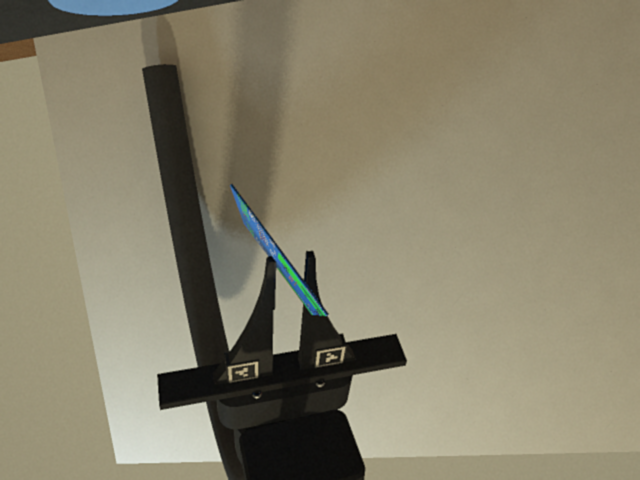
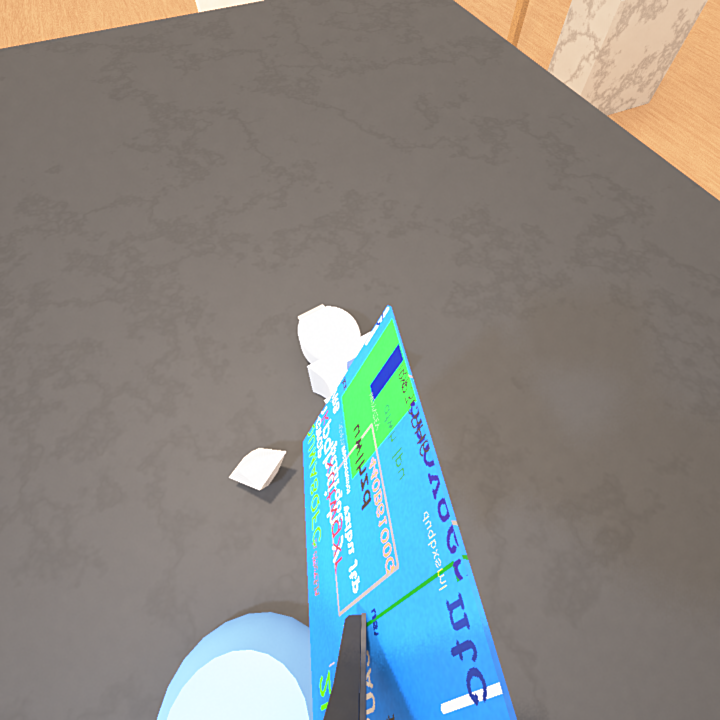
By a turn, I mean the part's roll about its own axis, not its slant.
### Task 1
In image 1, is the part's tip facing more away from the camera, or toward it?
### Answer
Toward
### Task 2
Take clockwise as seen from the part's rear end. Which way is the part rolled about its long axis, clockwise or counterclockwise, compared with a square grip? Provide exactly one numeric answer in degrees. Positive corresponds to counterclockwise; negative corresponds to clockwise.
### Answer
-28
